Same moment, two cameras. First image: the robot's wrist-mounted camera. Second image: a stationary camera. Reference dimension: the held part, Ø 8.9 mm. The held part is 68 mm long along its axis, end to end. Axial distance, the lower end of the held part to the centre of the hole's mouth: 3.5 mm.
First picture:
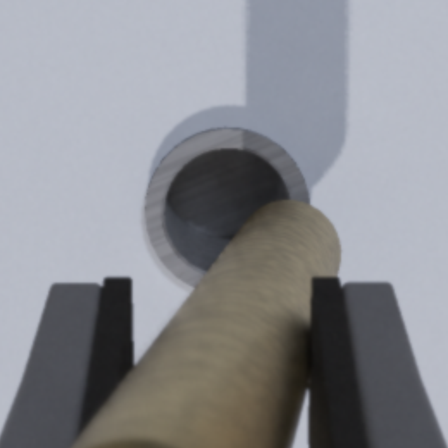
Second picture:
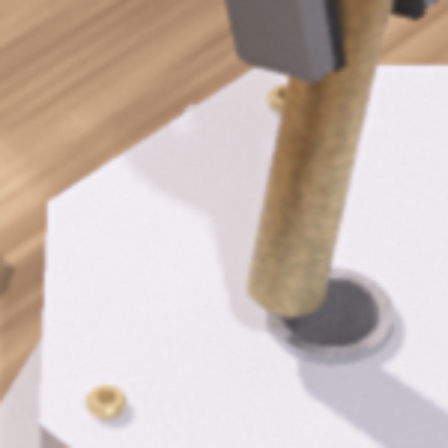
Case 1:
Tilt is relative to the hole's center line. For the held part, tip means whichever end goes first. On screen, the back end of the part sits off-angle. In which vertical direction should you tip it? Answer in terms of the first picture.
Down

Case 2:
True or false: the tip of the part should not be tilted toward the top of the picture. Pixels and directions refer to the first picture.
False

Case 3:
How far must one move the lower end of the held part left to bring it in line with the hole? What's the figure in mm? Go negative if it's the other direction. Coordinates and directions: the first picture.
+5.2

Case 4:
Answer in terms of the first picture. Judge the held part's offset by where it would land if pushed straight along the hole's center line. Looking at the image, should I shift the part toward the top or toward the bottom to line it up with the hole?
Shift it toward the top of the image.

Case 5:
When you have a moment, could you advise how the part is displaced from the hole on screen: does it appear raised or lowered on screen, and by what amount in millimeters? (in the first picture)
Lowered, 2.7 mm

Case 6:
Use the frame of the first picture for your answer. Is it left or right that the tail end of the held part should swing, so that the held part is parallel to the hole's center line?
right
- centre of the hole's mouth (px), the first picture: (228, 212)
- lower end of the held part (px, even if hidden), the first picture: (290, 250)
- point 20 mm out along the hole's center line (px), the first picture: (235, 259)
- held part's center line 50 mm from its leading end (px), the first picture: (204, 424)
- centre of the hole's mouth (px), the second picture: (330, 310)
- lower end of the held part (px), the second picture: (283, 299)
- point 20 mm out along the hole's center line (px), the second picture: (340, 177)
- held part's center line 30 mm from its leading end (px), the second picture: (331, 76)
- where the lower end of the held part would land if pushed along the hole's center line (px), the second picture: (282, 321)
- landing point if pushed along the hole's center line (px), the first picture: (287, 241)

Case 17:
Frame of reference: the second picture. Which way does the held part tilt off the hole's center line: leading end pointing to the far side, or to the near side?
near side

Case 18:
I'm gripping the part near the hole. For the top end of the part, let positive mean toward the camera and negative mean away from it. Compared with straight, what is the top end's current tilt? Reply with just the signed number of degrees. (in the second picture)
-6
